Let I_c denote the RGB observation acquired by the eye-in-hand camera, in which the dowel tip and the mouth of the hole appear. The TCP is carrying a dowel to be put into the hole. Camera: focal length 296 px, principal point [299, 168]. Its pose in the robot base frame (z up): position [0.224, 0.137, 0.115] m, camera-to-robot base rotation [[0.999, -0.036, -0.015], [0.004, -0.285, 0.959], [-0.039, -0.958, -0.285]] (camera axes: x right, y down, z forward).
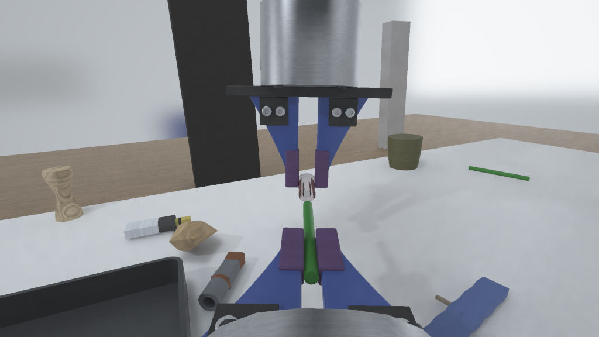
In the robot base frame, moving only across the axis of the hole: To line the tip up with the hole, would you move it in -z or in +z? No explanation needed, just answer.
-z
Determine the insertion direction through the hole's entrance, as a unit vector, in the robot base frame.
[0.00, 1.00, -0.02]
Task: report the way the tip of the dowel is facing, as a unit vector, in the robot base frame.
[0.00, 1.00, -0.02]
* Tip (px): [307, 204]
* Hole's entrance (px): [307, 194]
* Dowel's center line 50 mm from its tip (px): [310, 258]
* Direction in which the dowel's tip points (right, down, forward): [0.01, -0.27, 0.96]
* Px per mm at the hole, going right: 1.7
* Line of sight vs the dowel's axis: 23°
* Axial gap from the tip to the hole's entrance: 20 mm
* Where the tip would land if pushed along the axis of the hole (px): [306, 191]
